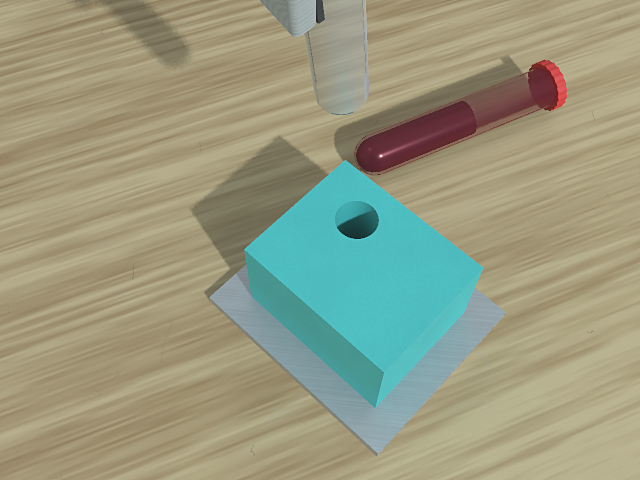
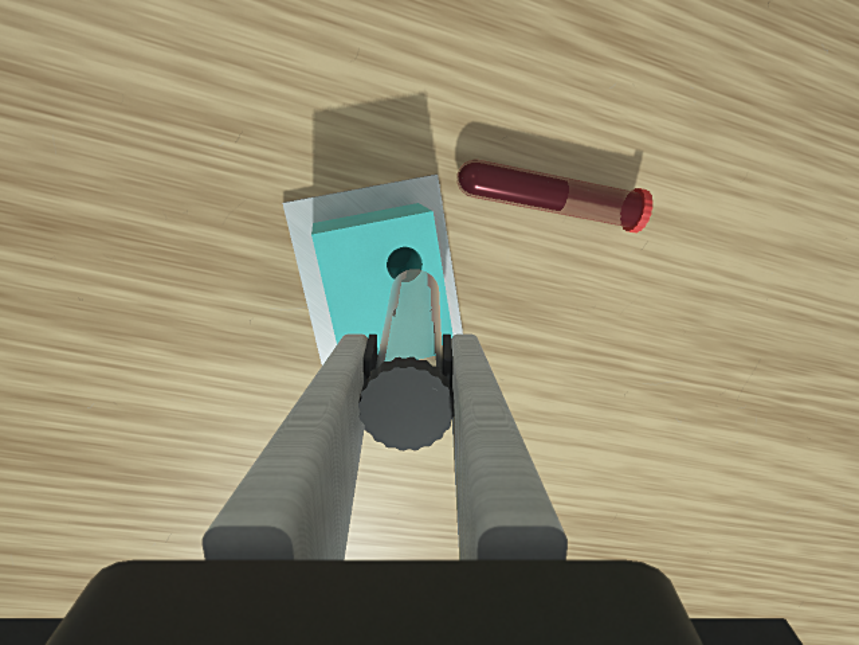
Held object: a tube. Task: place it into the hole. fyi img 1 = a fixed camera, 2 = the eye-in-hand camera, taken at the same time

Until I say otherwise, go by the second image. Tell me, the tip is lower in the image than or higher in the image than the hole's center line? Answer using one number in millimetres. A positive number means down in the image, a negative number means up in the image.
-5.7
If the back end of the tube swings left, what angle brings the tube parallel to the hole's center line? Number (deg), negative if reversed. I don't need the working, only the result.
-10
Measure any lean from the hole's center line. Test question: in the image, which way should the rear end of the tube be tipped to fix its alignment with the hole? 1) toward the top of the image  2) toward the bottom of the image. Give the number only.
1
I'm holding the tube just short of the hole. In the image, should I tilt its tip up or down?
Down
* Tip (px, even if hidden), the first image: (341,92)
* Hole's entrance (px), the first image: (356,219)
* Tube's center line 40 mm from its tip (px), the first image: (333,16)
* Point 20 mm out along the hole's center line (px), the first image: (359,192)
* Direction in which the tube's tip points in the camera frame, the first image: [0.08, 0.32, 0.94]
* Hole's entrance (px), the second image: (404,264)
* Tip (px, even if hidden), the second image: (415,291)
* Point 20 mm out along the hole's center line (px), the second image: (410,273)
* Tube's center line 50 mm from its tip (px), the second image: (410,349)
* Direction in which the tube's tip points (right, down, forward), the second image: [0.00, -0.36, 0.93]
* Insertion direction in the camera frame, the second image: [-0.17, -0.28, 0.94]
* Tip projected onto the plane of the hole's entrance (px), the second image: (390,253)
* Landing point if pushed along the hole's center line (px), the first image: (334,218)
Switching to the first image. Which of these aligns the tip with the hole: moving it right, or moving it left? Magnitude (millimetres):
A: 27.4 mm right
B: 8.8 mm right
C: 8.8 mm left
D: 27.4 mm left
B
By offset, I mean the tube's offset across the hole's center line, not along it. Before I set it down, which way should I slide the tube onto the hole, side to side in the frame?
Right
